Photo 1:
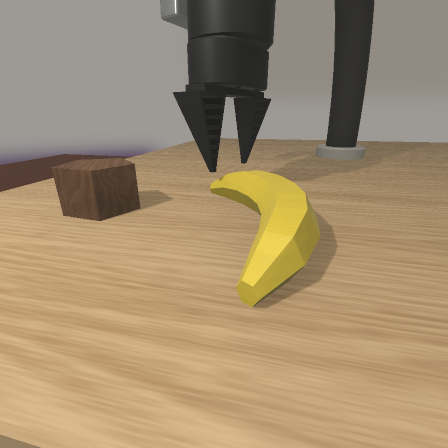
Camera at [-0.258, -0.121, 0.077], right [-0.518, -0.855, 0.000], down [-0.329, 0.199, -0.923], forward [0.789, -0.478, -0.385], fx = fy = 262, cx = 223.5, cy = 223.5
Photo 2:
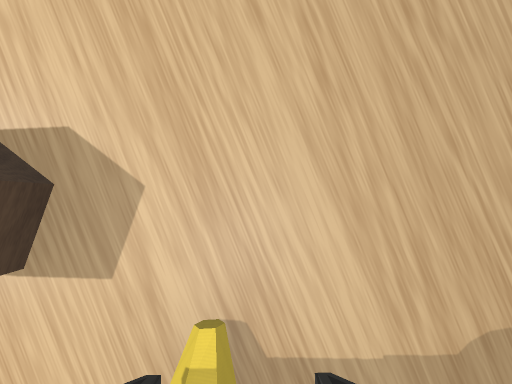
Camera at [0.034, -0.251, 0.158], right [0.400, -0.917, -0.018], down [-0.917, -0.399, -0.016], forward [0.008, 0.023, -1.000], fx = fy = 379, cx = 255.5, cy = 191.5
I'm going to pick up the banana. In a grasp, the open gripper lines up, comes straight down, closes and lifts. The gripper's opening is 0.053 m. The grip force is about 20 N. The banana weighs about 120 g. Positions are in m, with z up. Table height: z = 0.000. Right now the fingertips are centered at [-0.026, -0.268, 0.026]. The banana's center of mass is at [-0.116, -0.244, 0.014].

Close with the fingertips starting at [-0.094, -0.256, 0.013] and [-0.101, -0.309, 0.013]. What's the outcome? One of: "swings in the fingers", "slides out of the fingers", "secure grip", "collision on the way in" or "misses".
collision on the way in
